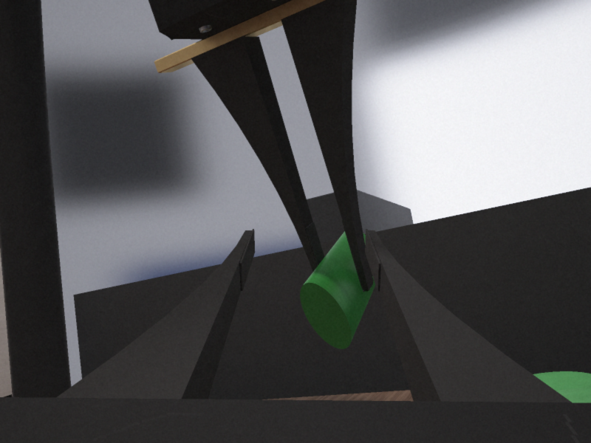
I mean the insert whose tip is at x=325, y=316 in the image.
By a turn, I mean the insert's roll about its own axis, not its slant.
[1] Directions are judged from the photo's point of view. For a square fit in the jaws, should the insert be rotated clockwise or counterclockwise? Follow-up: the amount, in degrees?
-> Clockwise, 16.0°
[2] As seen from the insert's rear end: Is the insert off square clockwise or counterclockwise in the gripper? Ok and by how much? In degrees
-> Clockwise, 16.0°
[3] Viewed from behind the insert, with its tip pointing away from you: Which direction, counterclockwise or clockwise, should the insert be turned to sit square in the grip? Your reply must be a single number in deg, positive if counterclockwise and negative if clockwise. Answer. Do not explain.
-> 16.0
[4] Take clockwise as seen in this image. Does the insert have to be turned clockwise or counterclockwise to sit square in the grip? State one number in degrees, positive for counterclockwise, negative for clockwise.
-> -16.0
